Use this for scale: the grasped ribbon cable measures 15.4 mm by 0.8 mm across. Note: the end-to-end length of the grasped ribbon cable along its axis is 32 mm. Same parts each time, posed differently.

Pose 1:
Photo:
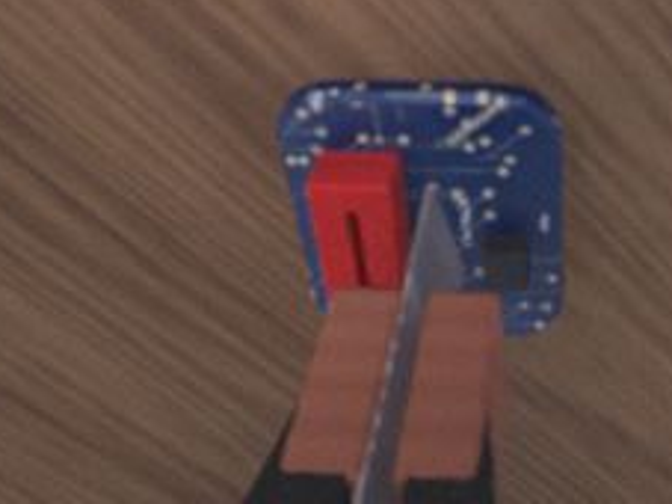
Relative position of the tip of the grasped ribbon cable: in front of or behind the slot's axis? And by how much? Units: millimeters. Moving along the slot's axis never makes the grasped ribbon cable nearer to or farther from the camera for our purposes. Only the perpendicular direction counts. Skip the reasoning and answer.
9.2 mm in front

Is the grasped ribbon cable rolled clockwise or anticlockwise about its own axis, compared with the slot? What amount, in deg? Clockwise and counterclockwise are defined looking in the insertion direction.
9.8 degrees anticlockwise

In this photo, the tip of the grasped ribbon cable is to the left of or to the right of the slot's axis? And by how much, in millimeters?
9.5 mm right

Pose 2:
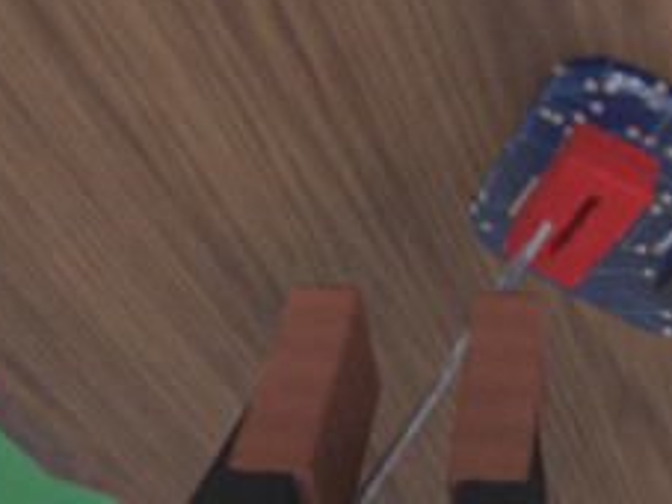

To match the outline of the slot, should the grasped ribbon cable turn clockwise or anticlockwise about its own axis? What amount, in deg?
0.7 degrees clockwise

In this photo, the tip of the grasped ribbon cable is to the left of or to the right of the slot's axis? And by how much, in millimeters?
3.8 mm left

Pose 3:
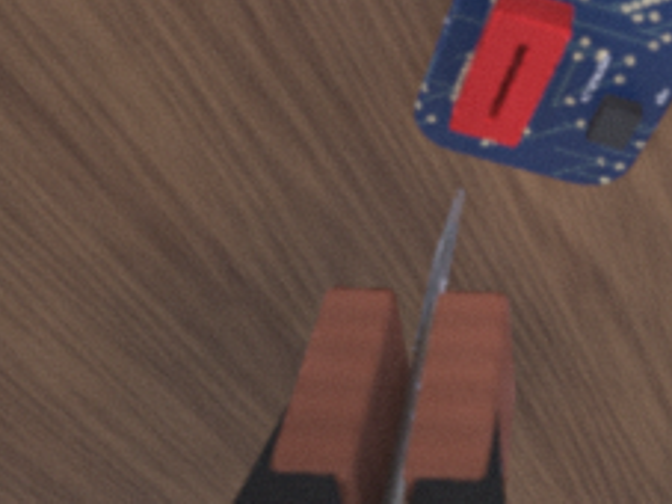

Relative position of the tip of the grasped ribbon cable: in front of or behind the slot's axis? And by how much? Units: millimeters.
6.6 mm behind

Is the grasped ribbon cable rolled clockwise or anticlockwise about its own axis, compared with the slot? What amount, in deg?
3.0 degrees anticlockwise

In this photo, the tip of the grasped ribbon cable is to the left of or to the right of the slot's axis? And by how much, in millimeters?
4.1 mm left

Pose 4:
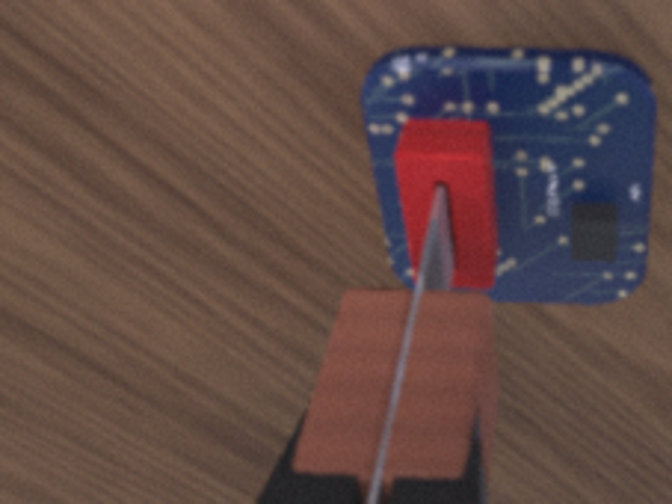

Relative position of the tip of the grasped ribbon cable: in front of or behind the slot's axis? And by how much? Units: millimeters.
0.0 mm

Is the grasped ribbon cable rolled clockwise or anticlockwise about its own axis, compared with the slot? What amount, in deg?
0.0 degrees

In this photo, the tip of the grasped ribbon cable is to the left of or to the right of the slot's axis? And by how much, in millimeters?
0.0 mm
